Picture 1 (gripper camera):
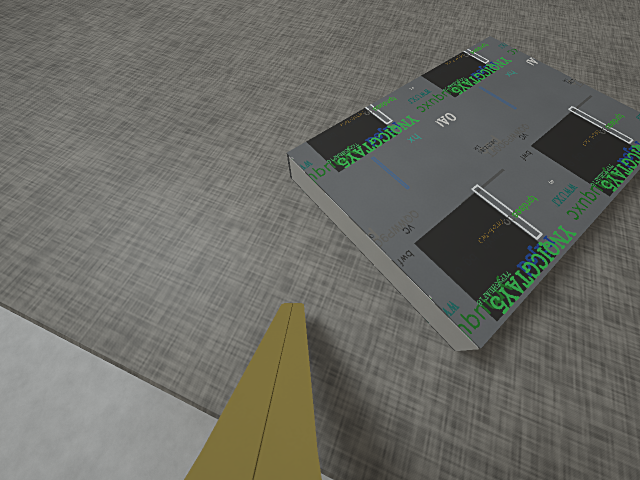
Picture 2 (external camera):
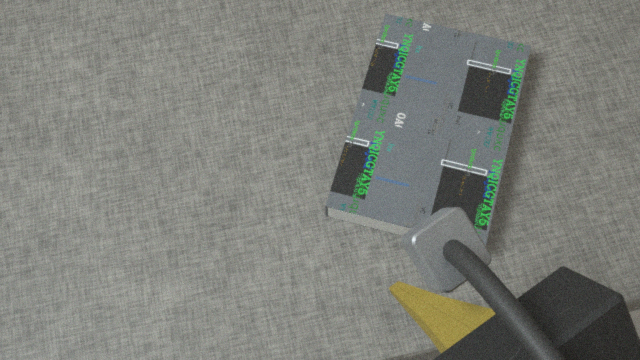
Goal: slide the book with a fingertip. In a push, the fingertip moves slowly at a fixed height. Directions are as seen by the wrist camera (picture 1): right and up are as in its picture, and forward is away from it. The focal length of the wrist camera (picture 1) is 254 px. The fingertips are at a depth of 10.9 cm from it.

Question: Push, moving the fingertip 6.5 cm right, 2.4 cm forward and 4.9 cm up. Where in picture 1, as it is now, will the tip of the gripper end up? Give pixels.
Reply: [421, 200]

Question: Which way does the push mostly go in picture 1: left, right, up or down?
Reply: right

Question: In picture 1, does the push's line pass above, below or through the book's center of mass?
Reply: Through it

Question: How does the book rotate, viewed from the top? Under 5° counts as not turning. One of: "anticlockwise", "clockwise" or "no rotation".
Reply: no rotation
